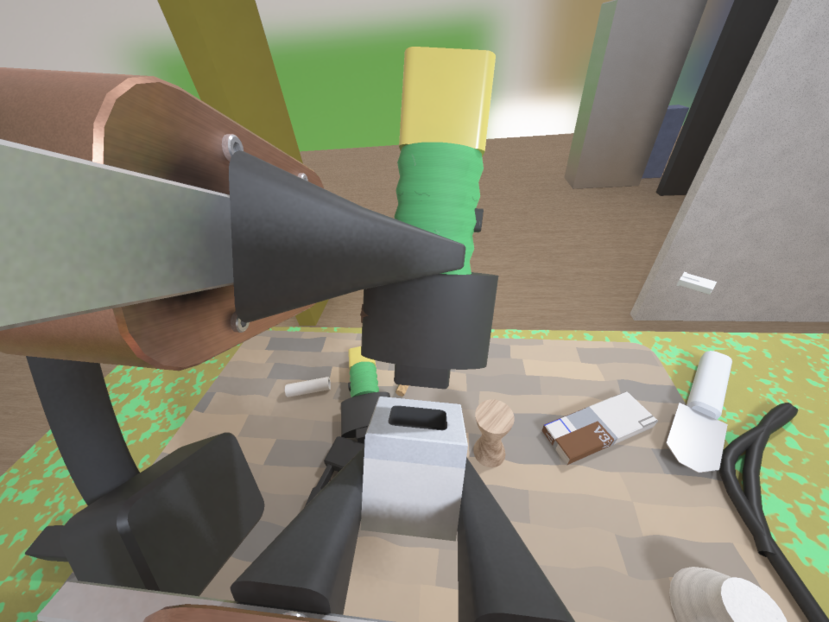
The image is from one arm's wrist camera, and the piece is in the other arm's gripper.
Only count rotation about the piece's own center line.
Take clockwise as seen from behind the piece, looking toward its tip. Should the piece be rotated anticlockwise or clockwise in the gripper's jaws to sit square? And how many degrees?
0.0°
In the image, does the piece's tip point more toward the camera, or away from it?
Away
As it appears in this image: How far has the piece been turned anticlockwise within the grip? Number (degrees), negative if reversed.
0.0
